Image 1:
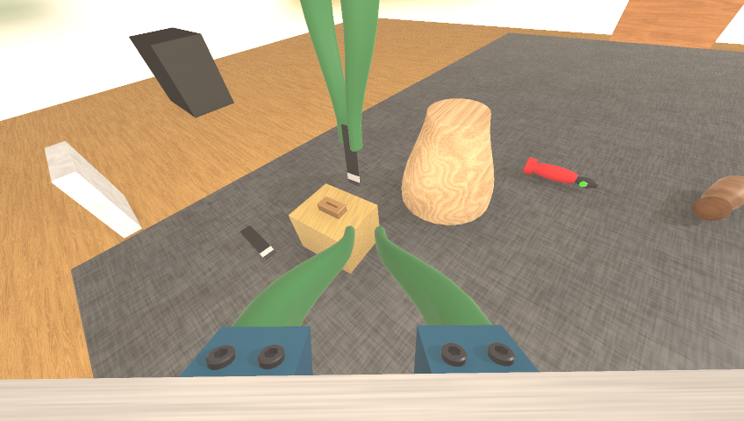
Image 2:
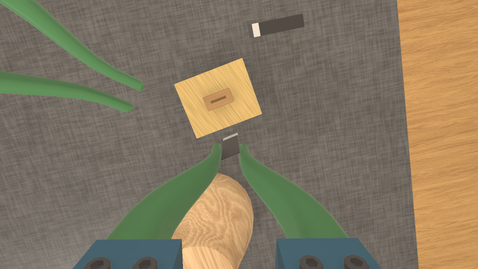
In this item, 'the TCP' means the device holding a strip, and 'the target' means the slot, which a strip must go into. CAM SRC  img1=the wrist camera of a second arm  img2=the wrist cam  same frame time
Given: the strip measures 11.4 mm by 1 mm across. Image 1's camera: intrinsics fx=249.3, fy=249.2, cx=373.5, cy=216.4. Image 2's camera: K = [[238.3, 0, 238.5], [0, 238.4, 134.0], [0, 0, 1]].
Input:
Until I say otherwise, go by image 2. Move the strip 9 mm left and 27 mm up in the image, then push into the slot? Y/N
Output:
No. Tilt the strip's back end 3° up in the image, pivoting on its tip. Then make that move, and push it straight in.

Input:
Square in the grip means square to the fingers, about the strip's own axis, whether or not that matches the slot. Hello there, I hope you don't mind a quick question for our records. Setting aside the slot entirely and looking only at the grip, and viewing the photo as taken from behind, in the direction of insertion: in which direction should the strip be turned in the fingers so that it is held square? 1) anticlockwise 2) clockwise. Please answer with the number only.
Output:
2
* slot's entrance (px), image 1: x=331, y=204
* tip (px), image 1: x=354, y=184
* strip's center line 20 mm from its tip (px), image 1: x=351, y=163
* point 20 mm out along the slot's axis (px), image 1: x=325, y=184
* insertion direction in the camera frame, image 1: [0.08, 0.68, 0.73]
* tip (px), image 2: x=230, y=134
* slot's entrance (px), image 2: x=218, y=99
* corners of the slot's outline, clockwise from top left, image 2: x=210, y=101, x=225, y=95, x=226, y=97, x=211, y=103
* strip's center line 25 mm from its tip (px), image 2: x=230, y=143
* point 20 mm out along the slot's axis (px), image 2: x=216, y=100
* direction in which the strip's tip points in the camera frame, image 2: [-0.03, -0.24, 0.97]
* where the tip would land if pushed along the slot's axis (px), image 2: x=230, y=134
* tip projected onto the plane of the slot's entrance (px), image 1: x=354, y=184
